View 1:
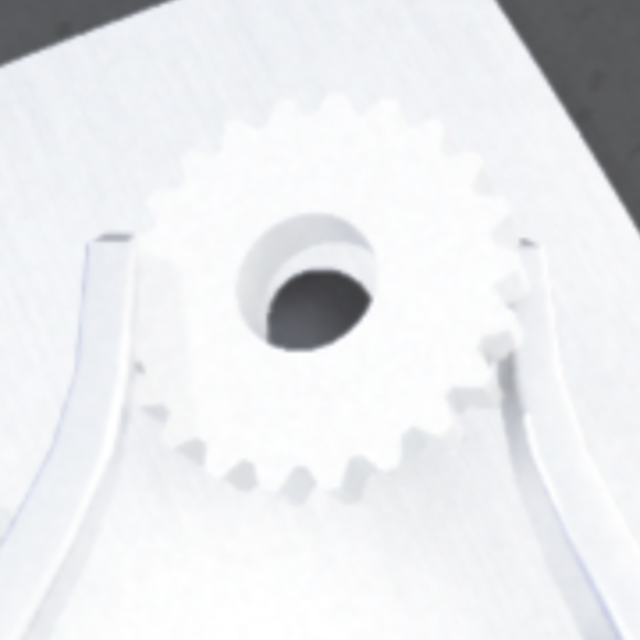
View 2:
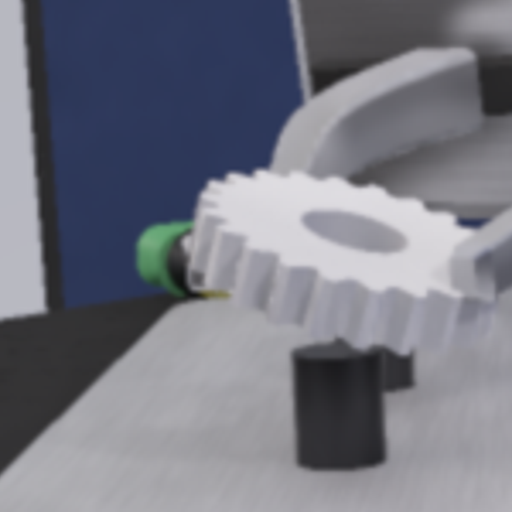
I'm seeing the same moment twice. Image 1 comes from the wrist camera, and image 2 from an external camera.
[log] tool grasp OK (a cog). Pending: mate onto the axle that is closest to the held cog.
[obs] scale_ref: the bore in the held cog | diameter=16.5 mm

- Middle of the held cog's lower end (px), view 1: (328, 308)
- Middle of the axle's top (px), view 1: (323, 319)
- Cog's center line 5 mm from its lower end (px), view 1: (316, 293)
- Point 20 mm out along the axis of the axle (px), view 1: (335, 259)
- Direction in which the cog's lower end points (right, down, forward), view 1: [0.36, 0.38, 0.85]
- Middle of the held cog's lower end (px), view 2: (340, 286)
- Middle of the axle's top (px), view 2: (336, 349)
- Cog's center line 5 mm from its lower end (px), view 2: (348, 255)
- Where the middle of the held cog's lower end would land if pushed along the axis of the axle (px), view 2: (343, 347)
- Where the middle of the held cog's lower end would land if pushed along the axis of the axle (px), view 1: (323, 333)

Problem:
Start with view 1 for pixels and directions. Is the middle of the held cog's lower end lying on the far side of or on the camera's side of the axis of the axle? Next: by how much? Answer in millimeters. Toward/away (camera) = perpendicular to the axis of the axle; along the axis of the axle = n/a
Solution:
1.8 mm to the camera's side

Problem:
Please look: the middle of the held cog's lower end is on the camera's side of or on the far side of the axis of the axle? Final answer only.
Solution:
Camera's side

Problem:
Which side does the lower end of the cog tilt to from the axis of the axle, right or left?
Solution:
Right
